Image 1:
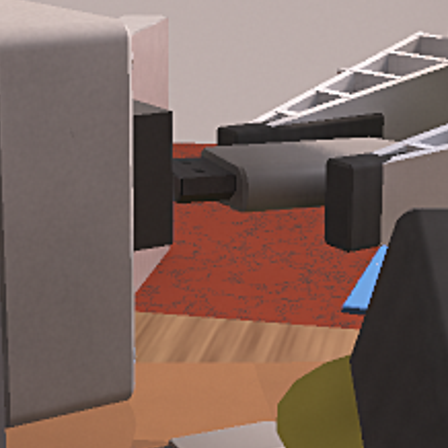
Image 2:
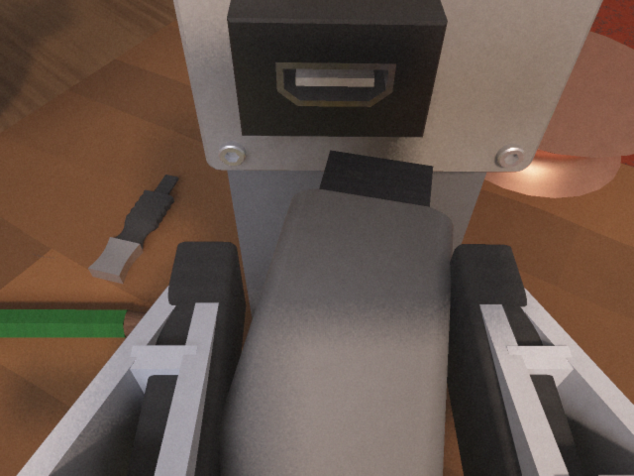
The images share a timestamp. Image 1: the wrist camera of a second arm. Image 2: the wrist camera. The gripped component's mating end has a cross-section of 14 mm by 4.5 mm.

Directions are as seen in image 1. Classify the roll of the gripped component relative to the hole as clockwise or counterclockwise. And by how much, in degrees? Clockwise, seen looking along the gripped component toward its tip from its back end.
1° clockwise
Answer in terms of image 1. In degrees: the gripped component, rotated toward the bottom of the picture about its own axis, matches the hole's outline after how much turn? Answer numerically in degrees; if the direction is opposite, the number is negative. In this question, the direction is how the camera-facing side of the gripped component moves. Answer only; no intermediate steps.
1
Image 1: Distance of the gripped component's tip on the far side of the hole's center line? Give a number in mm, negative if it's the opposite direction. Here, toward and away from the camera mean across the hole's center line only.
7.5
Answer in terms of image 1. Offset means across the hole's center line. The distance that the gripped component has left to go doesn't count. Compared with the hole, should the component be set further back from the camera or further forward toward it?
Further forward
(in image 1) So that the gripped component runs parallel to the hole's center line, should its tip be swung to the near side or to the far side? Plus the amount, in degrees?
11° to the near side
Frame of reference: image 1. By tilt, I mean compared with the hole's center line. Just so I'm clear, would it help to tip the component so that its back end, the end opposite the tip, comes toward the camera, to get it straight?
No
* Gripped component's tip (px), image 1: x=166, y=182
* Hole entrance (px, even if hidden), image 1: x=125, y=158
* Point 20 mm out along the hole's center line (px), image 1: x=239, y=143
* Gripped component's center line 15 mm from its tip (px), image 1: x=255, y=176
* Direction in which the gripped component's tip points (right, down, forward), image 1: [-0.96, 0.07, -0.27]
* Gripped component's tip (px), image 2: x=379, y=169
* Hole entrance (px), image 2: x=335, y=85
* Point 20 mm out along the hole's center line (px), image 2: x=340, y=183
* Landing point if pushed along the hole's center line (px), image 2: x=373, y=122
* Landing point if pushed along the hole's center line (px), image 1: x=106, y=191
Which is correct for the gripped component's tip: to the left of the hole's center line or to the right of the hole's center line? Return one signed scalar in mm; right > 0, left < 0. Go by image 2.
5.1
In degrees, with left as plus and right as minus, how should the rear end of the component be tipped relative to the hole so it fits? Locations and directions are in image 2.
-12°
